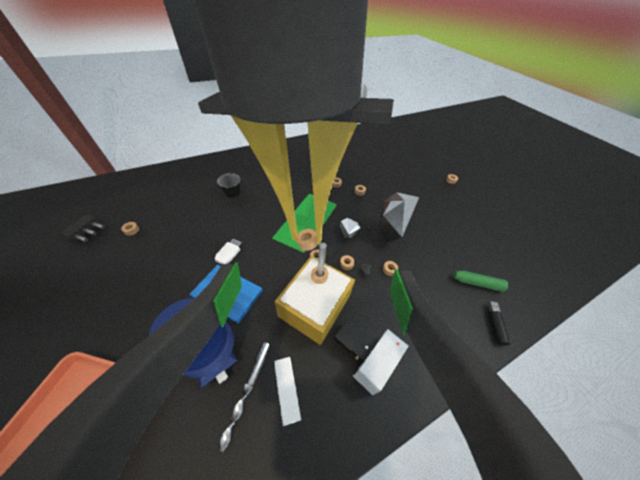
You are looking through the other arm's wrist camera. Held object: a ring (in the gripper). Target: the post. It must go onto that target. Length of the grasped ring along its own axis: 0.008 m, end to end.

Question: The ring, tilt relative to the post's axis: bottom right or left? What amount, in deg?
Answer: right, 18°
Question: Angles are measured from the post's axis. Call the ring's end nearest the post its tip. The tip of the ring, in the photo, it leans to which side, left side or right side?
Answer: right
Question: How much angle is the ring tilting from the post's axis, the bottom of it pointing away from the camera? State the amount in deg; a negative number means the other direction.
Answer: -4
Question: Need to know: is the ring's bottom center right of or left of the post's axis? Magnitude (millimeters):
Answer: left, 12.4 mm
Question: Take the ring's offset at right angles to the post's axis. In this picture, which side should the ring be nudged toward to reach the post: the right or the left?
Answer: It should be nudged toward the right.
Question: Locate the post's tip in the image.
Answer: (322, 245)
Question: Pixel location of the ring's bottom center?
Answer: (308, 242)
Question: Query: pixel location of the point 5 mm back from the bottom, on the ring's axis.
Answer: (307, 238)
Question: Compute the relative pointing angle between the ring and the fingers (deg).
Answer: 12°
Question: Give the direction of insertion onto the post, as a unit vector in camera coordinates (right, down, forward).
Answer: [-0.06, 0.62, 0.78]
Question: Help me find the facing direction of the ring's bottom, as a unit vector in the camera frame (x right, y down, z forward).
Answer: [0.24, 0.66, 0.71]
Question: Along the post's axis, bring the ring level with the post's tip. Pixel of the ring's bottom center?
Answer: (308, 246)
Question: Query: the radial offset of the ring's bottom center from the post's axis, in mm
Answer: 12.5 mm
